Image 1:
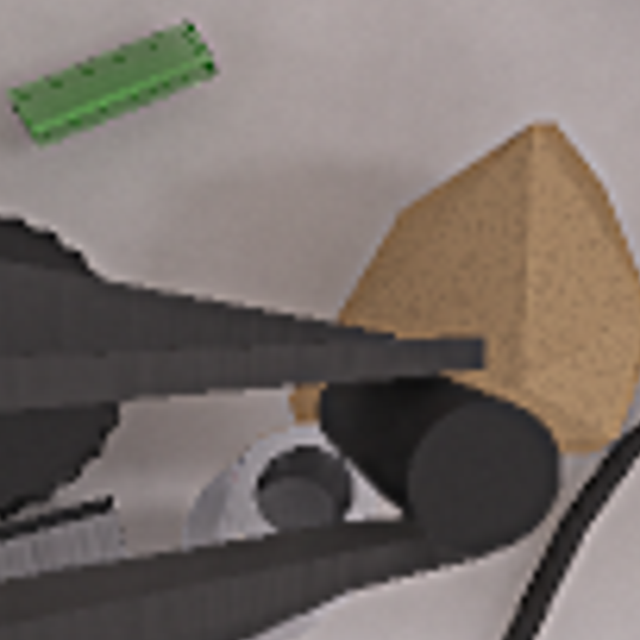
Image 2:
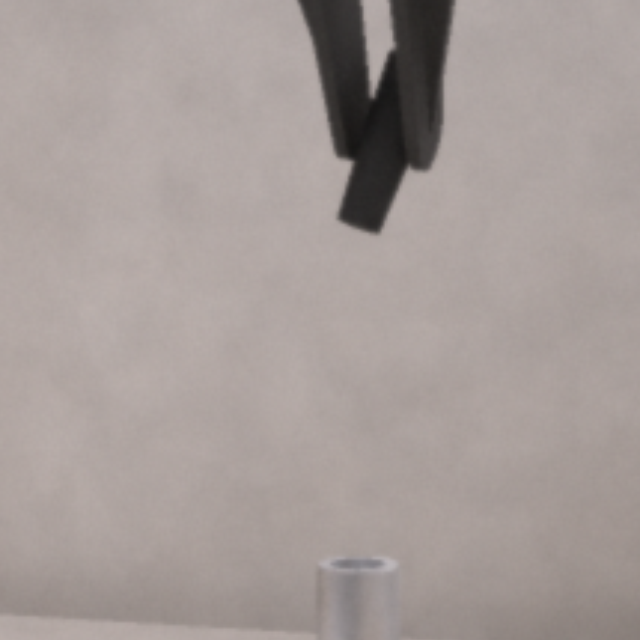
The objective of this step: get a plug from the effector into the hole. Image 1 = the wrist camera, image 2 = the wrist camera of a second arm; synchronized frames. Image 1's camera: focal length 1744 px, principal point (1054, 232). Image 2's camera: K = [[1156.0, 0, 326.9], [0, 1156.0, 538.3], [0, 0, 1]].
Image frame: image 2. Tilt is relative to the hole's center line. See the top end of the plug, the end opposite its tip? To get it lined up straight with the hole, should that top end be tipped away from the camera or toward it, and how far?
Toward the camera, 3.5 degrees.
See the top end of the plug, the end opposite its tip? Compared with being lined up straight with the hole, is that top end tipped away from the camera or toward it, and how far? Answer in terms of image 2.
Away from the camera, 3.5 degrees.
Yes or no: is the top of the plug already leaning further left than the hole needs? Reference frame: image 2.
no
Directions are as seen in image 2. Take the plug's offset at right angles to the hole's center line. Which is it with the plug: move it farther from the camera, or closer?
Move it closer to the camera, 1.5 mm.
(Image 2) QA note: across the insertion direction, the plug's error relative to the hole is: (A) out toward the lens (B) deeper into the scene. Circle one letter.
B
